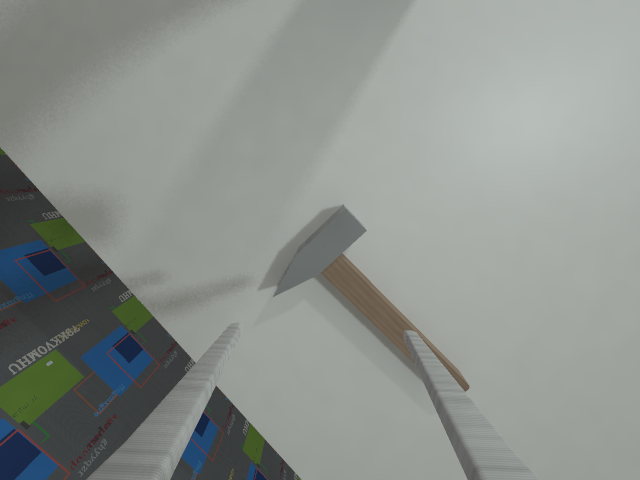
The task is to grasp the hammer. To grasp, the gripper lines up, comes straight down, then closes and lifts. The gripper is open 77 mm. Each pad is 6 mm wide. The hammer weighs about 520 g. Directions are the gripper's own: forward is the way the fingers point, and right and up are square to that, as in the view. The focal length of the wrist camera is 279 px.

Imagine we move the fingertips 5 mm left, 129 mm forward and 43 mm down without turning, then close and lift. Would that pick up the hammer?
No

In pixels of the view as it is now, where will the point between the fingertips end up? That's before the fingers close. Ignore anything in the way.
(315, 293)

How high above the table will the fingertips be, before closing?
16 mm

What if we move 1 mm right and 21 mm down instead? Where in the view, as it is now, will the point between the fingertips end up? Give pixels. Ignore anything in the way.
(323, 368)

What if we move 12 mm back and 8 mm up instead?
(323, 329)

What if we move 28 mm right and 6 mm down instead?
(380, 344)

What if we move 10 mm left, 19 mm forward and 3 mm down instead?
(304, 315)

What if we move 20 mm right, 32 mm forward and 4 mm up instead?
(357, 295)

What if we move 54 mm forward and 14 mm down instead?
(322, 304)

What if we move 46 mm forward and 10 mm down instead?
(322, 303)
